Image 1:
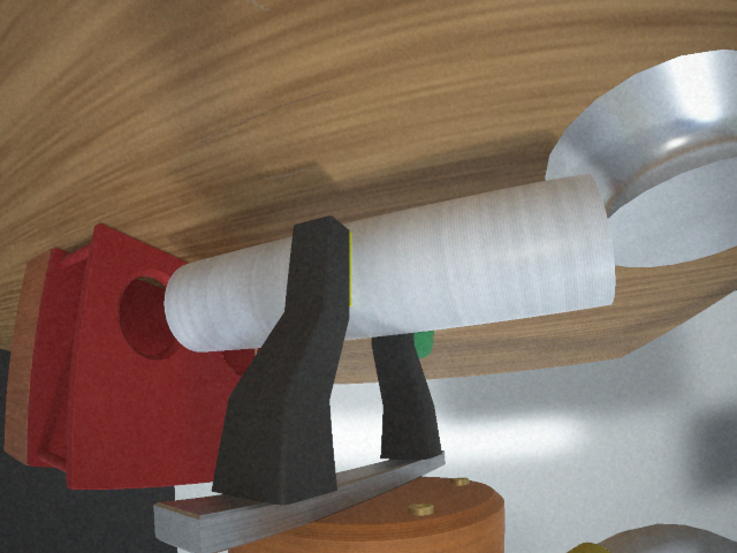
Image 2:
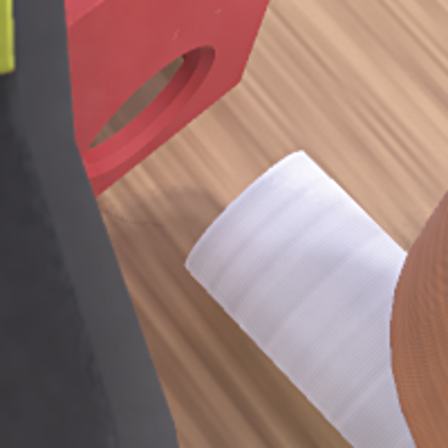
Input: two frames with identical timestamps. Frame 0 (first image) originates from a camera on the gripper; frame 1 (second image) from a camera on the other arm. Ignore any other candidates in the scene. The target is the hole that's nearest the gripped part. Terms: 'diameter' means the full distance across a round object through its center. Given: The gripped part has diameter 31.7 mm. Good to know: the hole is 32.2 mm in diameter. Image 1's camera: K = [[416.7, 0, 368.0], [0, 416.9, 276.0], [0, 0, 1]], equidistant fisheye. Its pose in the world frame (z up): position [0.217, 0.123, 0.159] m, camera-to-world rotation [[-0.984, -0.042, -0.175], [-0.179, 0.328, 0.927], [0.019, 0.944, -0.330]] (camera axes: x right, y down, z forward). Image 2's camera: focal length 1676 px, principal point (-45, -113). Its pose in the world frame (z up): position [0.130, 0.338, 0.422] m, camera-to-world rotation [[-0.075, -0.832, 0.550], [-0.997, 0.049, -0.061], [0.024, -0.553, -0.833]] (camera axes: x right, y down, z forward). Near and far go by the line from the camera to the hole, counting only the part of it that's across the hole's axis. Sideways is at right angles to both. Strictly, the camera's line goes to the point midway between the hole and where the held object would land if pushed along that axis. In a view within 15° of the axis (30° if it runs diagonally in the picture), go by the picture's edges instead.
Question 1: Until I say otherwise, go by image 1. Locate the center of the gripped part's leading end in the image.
(198, 307)

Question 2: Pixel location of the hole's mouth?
(155, 314)

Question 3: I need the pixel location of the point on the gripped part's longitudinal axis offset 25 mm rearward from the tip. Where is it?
(251, 298)

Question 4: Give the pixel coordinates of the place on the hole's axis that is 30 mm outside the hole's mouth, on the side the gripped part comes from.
(205, 305)

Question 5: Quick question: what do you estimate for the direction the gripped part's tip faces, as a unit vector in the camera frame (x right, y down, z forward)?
[-0.91, 0.16, 0.40]

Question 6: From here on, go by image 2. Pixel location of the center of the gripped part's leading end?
(245, 210)

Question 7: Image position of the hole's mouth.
(148, 112)

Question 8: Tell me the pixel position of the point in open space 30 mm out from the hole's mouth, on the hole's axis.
(257, 223)

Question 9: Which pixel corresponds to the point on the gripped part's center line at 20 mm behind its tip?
(321, 289)

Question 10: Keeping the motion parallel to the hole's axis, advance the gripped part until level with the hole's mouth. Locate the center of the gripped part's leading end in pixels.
(149, 111)

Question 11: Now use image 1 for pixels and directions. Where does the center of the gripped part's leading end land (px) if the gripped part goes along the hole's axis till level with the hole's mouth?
(155, 314)
